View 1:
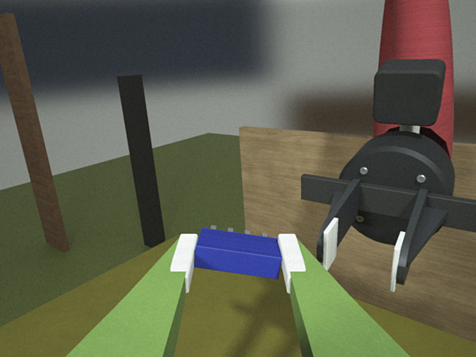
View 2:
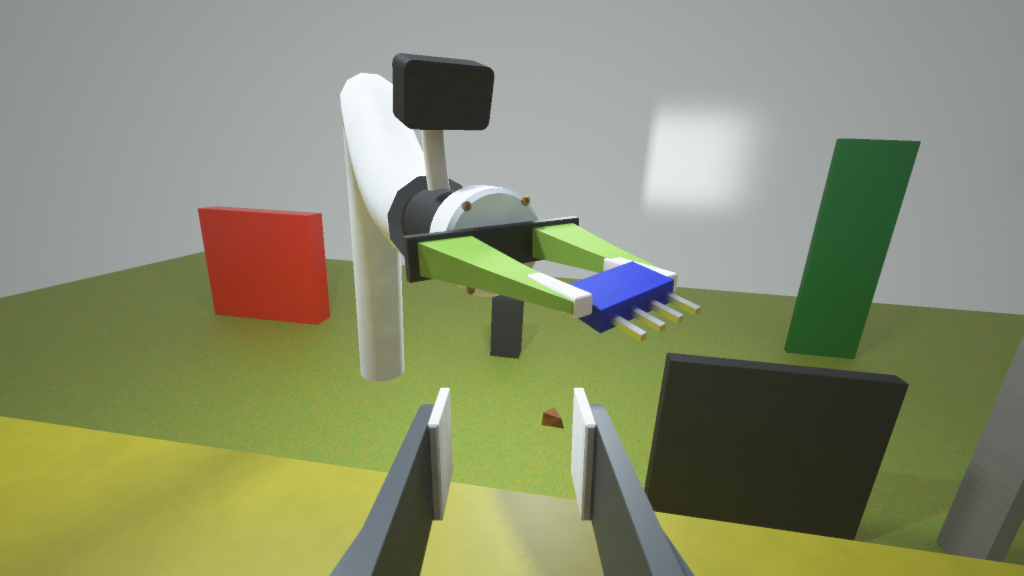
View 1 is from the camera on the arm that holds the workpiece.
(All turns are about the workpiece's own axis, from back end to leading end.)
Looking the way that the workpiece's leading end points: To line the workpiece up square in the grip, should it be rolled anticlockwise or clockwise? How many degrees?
anticlockwise, 8°
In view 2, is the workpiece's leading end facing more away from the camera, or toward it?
toward
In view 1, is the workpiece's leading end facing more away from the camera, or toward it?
away
